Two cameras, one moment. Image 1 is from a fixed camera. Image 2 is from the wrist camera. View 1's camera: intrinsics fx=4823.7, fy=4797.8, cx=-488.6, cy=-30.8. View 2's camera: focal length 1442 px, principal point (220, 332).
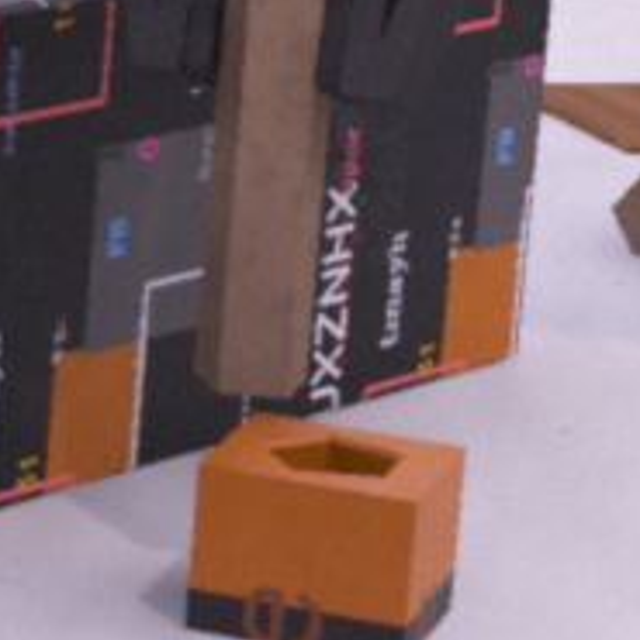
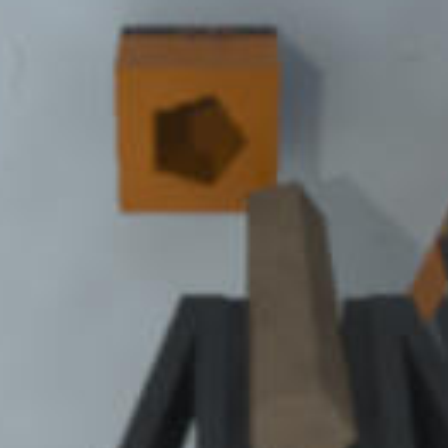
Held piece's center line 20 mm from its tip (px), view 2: (289, 316)
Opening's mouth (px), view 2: (197, 143)
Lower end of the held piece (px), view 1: (250, 381)
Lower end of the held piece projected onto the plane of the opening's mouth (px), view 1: (247, 413)
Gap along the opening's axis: 2.4 mm
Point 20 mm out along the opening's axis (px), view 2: (194, 236)
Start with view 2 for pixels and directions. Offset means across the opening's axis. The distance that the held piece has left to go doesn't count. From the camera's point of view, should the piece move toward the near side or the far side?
Toward the near side.
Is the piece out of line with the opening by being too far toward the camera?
No
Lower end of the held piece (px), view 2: (281, 217)
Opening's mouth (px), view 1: (334, 455)
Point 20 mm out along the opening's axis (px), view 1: (359, 182)
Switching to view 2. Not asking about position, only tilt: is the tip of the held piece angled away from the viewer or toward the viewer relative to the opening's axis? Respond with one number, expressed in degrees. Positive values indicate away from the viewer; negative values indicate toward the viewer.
1
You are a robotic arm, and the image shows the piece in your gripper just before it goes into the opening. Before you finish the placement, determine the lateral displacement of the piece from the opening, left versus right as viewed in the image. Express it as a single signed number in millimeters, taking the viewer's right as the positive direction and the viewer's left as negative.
+7.9 mm
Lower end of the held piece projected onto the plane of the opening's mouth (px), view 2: (280, 207)
